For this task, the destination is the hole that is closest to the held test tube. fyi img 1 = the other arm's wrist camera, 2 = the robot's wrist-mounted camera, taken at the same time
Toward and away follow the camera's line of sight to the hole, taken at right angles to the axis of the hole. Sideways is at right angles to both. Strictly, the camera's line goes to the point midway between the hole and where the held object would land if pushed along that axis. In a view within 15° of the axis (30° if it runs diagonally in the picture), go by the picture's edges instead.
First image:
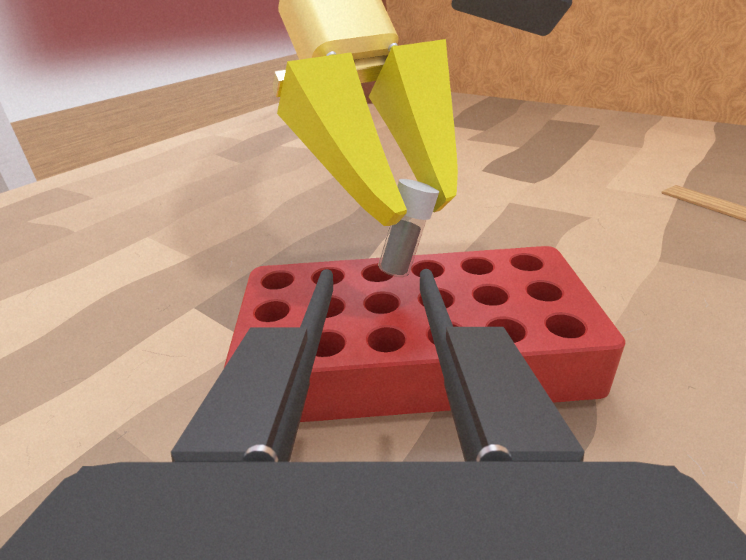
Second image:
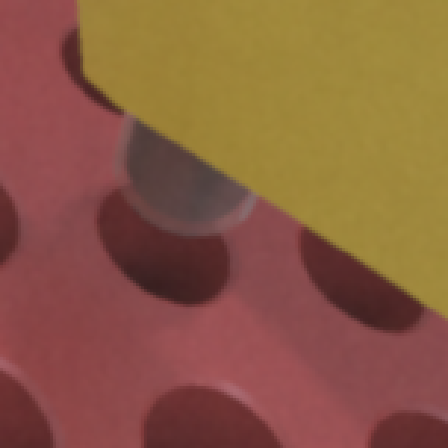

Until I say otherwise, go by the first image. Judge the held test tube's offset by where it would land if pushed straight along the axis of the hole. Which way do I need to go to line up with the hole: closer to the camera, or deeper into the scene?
Closer to the camera.

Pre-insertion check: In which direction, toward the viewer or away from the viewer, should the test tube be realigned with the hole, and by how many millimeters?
Toward the viewer, 4.2 mm

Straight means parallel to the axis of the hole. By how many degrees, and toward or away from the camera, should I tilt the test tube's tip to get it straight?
10 degrees, away from the camera.

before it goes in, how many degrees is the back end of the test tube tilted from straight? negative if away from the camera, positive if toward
-10°

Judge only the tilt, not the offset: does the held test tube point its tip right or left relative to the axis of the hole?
left

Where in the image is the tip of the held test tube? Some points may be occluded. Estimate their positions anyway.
[393, 270]

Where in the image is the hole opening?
[381, 302]

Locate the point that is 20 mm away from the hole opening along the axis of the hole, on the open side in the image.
[380, 270]

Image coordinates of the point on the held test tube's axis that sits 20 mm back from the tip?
[404, 235]

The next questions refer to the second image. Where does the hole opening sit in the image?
[167, 237]

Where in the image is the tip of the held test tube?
[185, 173]

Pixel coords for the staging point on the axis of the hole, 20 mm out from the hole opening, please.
[241, 141]

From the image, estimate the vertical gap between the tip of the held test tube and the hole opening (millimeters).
17.0

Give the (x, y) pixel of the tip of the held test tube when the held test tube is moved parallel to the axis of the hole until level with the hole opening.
[123, 255]

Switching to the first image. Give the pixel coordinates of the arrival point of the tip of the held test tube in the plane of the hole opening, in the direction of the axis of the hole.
[394, 297]
